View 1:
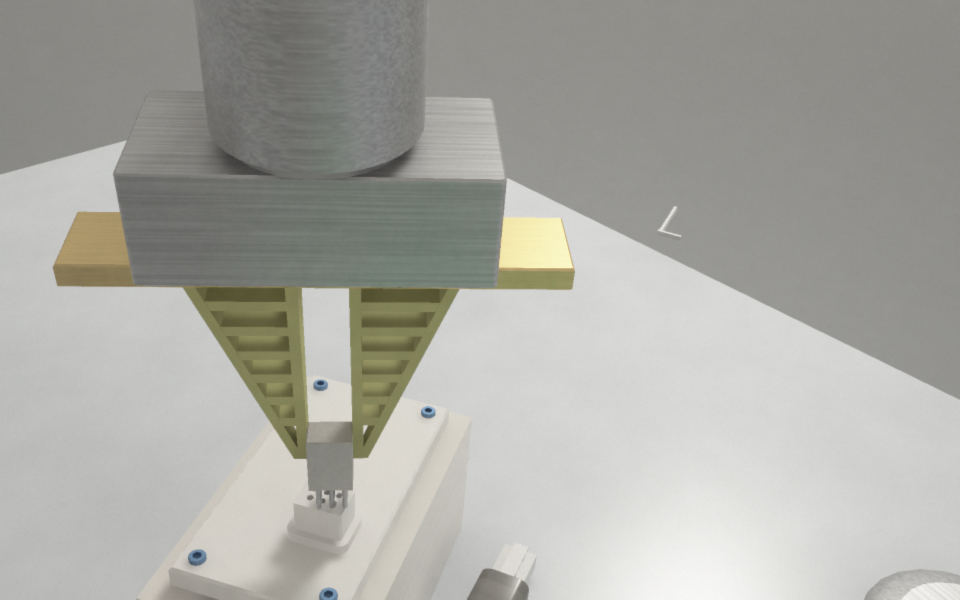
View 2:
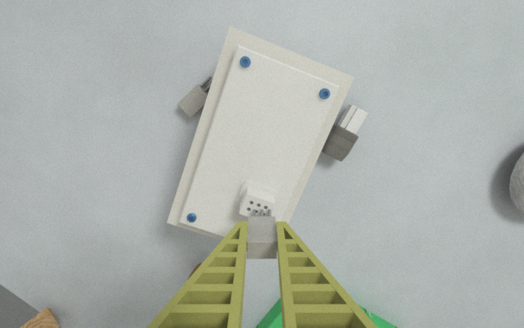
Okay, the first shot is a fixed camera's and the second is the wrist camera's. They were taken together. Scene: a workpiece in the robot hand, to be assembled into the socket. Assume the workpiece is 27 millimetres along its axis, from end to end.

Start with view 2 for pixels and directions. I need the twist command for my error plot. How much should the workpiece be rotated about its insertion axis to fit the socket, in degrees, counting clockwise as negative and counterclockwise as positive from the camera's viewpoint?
-21°
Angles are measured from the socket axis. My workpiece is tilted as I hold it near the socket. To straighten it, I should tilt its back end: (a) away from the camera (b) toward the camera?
b
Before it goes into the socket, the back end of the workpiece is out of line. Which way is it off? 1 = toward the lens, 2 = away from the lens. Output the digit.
2
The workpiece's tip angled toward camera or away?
toward
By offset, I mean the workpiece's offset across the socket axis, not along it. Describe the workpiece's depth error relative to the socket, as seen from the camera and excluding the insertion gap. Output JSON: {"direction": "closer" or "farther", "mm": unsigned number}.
{"direction": "farther", "mm": 2}
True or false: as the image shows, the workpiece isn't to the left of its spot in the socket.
True
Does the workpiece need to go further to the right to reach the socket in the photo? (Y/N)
N
